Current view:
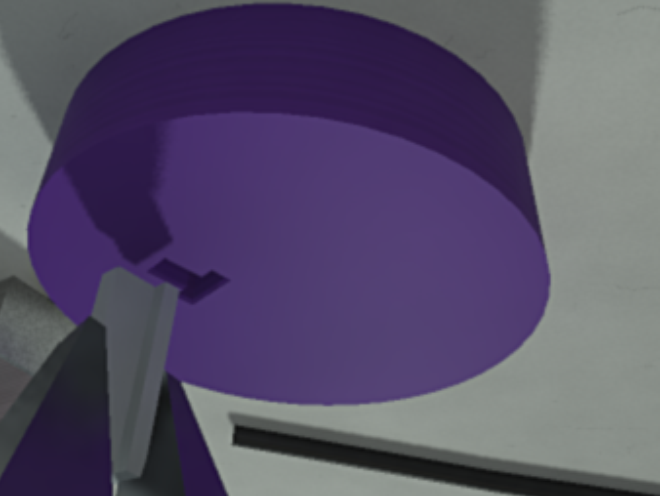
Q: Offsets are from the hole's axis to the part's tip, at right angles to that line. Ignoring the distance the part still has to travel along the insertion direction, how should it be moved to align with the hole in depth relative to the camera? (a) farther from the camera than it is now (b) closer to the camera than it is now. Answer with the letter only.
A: a
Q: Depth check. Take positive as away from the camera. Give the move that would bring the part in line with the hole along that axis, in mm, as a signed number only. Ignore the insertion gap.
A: +2.8
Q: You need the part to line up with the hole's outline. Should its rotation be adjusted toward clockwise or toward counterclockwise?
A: It should be adjusted toward counterclockwise.
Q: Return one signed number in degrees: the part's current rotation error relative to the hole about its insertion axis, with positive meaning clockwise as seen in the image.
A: 7
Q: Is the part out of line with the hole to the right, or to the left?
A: left
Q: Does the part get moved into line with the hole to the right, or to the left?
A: right
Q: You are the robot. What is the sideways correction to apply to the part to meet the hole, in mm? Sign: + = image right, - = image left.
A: +8.4 mm
